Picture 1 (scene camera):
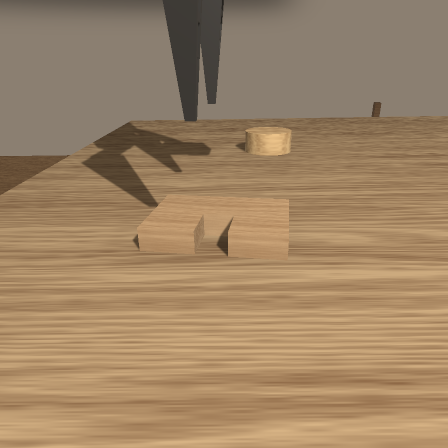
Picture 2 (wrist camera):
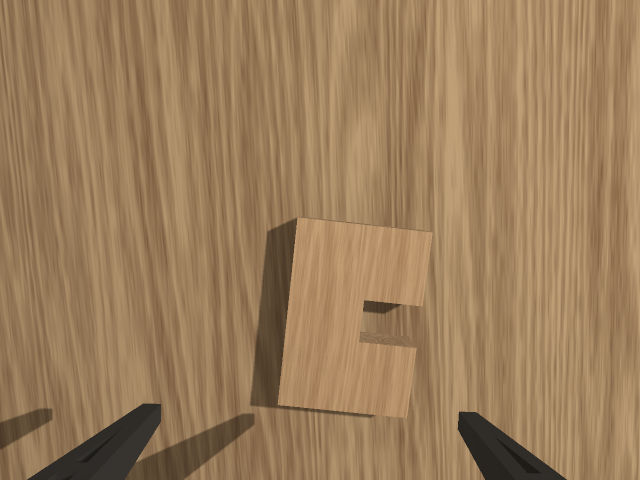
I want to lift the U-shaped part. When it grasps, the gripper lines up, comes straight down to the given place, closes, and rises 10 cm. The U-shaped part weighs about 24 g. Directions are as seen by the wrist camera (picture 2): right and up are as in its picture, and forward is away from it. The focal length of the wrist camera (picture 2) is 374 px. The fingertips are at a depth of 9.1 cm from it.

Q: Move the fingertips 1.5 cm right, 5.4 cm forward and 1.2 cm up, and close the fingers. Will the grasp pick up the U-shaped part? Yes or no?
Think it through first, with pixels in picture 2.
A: Open fingertips: (259, 315) and (446, 321)
Their height above the table: 0.7 cm
Way in: clear.
The fingers overlap it by 0.5 cm from their tips.
Width at the pads: 2.7 cm
Once gripped, the pads press on it head-on.
Weight: about 24 g
Center of mass: (348, 315), 1.0 cm horizontally from the middle of where it's gripped
The pads can hold that.
Answer: Yes

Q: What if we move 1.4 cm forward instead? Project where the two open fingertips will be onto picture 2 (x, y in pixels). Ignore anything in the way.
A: (182, 389) and (439, 395)

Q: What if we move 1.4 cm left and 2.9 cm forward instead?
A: (154, 371) and (380, 377)

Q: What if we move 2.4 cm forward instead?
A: (194, 376) and (429, 382)

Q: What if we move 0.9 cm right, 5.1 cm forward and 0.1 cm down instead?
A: (243, 353) and (433, 358)

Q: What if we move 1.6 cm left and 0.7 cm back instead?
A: (77, 426) and (398, 434)

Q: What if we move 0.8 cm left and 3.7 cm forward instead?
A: (184, 362) and (395, 367)
